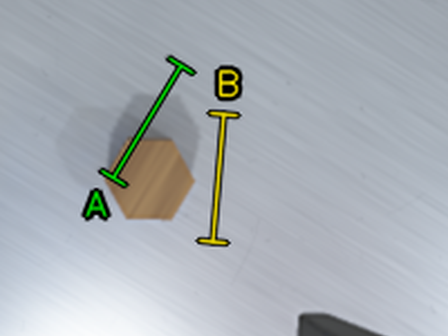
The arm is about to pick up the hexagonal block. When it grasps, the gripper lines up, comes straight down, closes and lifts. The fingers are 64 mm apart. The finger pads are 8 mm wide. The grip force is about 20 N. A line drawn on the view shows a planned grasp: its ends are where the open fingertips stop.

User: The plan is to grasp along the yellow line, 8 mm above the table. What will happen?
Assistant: The fingers miss it, and close on air.
